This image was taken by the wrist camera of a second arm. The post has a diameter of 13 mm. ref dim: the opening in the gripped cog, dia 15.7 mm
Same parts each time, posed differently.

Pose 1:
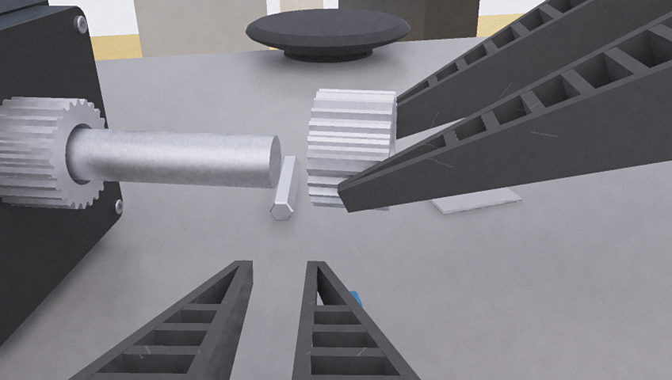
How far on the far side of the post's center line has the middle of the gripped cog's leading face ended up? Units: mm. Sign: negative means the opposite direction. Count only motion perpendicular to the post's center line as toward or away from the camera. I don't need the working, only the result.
-1
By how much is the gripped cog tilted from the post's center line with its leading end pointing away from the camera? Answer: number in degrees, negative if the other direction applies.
2

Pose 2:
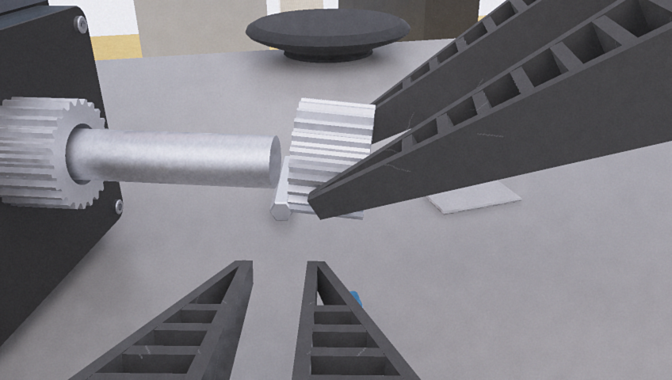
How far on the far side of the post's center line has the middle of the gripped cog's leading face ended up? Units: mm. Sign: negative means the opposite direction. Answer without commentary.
1
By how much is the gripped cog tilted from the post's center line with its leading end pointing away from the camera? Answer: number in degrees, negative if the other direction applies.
-3

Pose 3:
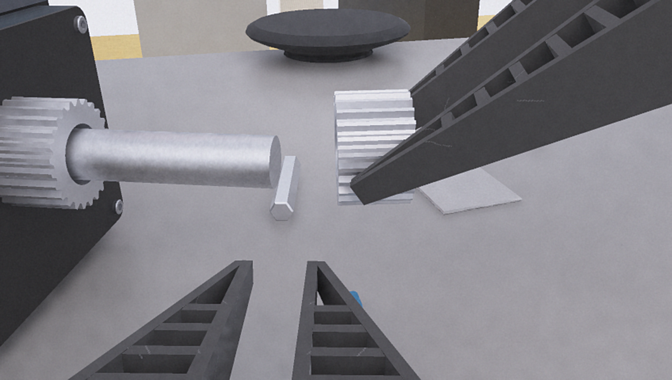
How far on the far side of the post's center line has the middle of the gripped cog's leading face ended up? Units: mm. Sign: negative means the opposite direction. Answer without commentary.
3
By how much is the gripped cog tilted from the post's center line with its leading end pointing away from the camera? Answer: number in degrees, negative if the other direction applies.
-9

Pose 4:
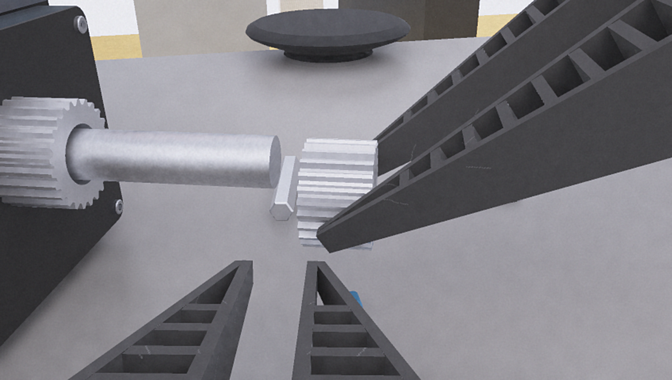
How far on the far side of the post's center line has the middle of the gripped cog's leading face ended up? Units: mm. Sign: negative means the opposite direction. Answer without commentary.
9
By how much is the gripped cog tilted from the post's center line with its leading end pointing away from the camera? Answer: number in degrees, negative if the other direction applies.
0
